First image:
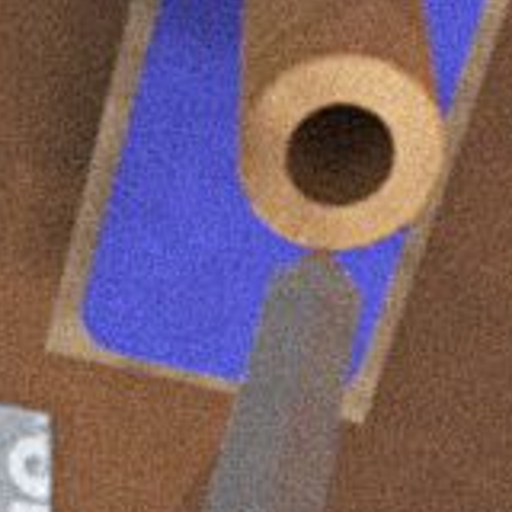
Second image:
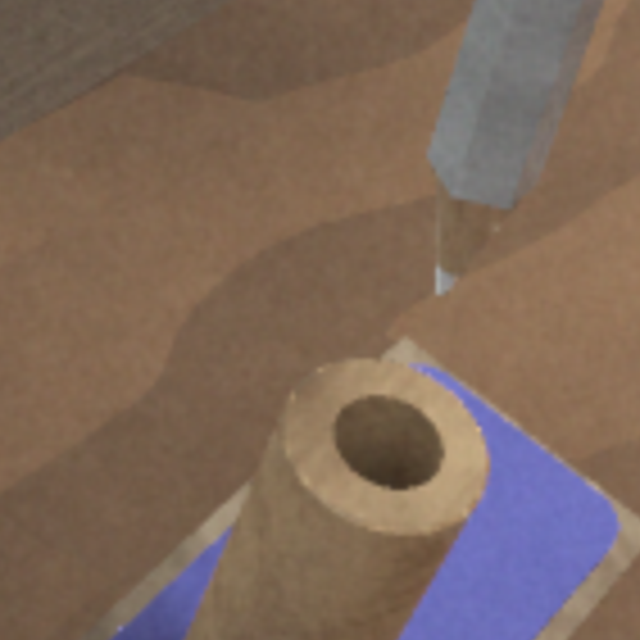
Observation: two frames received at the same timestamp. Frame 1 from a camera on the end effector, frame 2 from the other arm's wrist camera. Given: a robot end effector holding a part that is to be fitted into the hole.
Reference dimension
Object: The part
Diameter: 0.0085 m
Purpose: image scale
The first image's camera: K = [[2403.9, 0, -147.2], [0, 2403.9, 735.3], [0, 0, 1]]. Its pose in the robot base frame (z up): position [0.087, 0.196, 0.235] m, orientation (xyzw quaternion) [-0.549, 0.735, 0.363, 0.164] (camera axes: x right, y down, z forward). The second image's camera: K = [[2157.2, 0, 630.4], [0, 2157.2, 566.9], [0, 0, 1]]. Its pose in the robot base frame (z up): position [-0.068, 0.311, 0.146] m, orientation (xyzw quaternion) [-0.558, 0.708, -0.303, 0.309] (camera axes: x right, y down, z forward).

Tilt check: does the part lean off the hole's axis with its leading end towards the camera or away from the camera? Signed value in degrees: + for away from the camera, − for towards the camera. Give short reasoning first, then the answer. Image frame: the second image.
If it were straight, the part would be seen about 44° from end-on
It's seen about 47° from end-on
Its tail end leans 47 - 44 = 3° away from the camera, so its leading end points towards the camera
Answer: -3
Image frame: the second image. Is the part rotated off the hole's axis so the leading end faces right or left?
right
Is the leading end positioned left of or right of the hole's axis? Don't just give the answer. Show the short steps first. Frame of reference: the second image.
Leading end at (441, 291), hole at (389, 441)
Gap along the axis ≈ 19.8 mm
Pushed straight in, it lands at (369, 436)
Its miss has a component of 19.8 px left
Scale that way ≈ 11.72 px/mm
Offset = 19.8 / 11.72 = 1.7 mm
Answer: left
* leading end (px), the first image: (324, 246)
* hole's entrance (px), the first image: (340, 155)
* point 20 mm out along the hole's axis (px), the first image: (344, 242)
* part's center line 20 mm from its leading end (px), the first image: (302, 338)
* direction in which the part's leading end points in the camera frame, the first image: [0.24, -0.52, 0.82]
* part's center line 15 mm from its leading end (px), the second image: (488, 150)
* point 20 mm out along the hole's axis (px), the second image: (462, 297)
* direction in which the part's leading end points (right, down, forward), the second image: [-0.30, 0.60, 0.74]
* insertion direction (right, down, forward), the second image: [-0.38, 0.53, 0.76]
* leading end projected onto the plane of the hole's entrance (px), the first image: (320, 160)
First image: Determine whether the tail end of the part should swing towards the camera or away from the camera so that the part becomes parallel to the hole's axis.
away
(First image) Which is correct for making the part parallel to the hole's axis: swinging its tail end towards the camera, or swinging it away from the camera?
away
